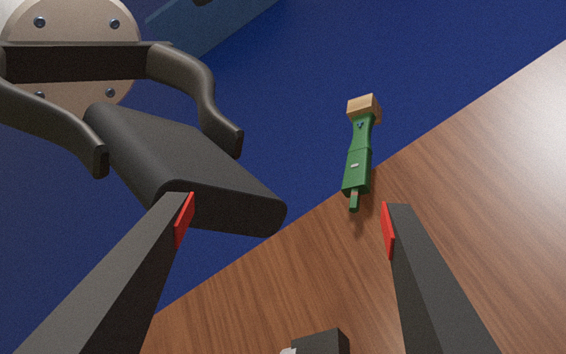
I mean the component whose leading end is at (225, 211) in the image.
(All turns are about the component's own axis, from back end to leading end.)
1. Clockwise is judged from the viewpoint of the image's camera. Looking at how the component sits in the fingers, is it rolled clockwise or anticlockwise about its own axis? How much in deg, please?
clockwise, 18°
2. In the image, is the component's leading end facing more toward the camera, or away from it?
toward
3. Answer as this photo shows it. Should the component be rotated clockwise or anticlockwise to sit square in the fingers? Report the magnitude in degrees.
anticlockwise, 18°
